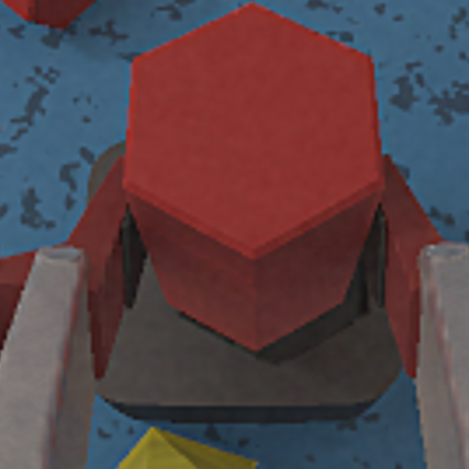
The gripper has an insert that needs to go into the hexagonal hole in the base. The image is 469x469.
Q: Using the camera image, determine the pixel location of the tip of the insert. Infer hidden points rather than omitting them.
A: (254, 258)
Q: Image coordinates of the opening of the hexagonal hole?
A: (274, 263)
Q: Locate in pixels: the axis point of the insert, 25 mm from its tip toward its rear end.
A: (254, 221)
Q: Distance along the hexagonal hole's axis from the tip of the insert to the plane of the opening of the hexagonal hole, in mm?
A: Can't tell exactly at this size: probably 1 to 23 mm. A closer look would settle it.
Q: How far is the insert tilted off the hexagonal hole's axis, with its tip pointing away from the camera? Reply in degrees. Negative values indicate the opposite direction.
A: 0
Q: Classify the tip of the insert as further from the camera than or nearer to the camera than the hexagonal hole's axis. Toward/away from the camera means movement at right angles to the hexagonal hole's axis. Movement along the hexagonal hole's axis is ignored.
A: nearer
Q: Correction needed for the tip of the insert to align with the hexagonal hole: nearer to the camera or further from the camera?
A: further
